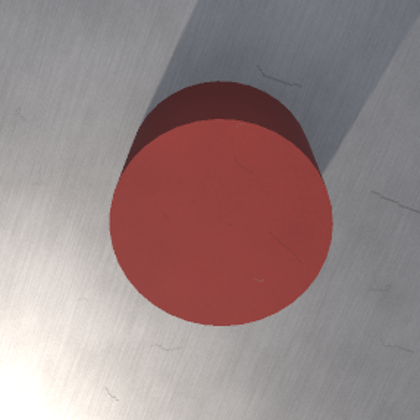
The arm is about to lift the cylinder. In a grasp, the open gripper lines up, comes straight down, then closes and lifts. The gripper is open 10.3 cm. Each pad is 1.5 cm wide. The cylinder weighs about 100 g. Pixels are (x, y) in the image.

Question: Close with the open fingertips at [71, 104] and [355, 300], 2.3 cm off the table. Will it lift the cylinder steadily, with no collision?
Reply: Yes
